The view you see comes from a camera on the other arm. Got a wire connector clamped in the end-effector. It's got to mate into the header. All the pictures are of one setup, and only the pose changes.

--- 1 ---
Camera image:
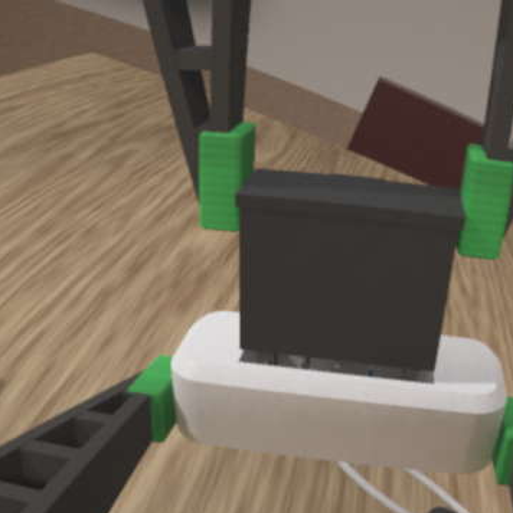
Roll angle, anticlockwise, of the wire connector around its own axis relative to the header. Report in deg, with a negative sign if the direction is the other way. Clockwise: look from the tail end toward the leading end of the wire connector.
0

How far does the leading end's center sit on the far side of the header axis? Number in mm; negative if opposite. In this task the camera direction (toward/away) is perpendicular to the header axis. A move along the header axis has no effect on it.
0.0

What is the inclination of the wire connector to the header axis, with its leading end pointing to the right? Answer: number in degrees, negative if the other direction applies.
0

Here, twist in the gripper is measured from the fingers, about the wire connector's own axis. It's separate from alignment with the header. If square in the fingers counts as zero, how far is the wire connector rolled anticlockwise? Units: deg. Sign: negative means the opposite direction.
0

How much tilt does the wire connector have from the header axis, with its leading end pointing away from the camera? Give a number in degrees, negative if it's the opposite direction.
0

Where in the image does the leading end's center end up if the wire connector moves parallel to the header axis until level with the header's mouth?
(339, 350)

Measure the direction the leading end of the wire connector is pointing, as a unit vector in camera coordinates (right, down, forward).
[-0.10, 0.85, 0.51]

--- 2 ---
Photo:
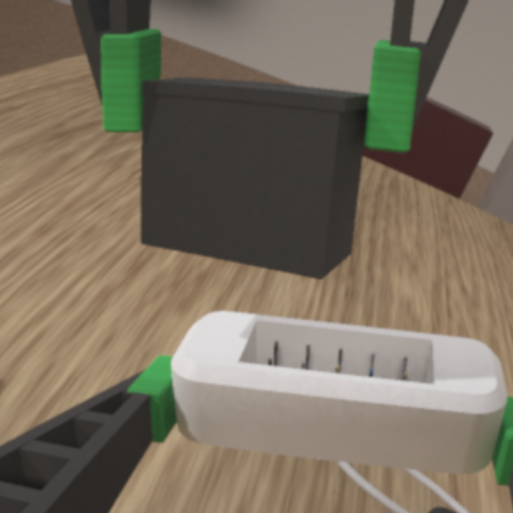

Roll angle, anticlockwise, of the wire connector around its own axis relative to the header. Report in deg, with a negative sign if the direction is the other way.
-13

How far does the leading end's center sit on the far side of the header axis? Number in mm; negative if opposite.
+3.0

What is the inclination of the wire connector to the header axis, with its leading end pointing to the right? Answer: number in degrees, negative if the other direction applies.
-2

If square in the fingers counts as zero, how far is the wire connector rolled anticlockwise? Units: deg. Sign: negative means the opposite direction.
-13

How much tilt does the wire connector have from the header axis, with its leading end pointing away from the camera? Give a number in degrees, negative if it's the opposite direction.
-5

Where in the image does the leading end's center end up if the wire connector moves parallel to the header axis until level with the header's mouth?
(245, 338)

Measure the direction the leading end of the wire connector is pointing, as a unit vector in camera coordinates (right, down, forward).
[-0.12, 0.89, 0.43]

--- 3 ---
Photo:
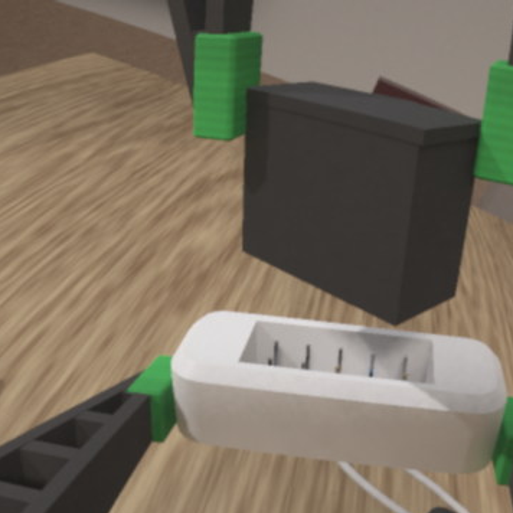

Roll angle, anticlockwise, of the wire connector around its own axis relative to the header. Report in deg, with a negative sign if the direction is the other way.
-38

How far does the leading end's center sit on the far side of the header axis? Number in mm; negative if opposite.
-5.2

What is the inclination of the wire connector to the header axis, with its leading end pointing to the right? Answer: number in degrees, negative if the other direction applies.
0

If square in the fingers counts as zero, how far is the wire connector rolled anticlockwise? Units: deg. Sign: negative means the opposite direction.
-26

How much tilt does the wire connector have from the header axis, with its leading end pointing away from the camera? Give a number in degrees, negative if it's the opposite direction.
0

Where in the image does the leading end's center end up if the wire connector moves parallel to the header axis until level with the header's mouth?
(336, 366)

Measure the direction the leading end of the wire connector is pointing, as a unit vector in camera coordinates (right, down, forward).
[-0.10, 0.85, 0.51]

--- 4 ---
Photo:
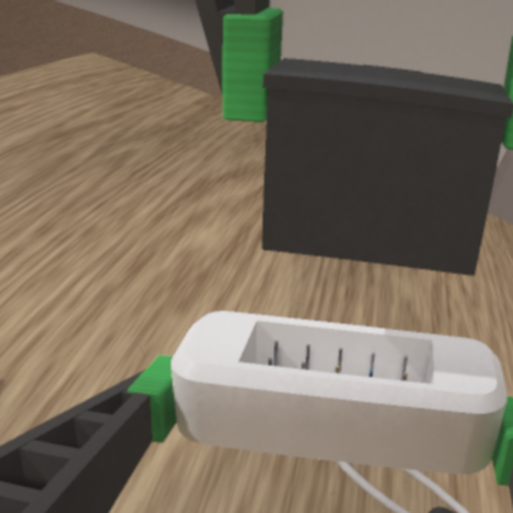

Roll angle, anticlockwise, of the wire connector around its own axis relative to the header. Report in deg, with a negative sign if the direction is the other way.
0

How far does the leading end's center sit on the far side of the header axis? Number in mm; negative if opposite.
-0.4

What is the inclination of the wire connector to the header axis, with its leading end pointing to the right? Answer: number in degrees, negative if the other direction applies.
-1

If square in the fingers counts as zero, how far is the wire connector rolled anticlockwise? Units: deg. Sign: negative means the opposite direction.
0

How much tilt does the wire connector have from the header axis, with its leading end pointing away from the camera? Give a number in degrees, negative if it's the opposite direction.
+4

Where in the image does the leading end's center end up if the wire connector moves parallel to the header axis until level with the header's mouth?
(359, 353)

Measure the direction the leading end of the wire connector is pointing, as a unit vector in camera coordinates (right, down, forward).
[-0.11, 0.82, 0.56]

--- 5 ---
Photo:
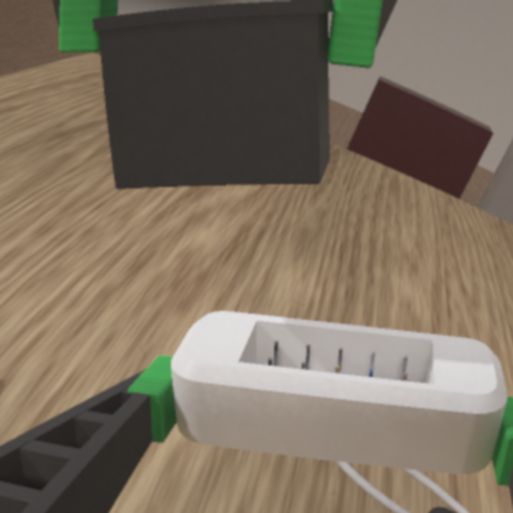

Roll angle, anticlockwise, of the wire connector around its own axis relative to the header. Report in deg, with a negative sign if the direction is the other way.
+1

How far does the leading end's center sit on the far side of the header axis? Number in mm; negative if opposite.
+4.9

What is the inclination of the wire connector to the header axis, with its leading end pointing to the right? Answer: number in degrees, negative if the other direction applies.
+5

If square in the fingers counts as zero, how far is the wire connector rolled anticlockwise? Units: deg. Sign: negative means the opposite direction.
-7

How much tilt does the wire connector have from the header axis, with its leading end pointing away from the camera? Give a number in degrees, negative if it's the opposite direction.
-1

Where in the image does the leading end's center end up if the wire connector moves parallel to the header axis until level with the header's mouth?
(225, 333)

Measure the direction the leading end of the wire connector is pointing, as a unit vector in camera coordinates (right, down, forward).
[-0.01, 0.86, 0.51]
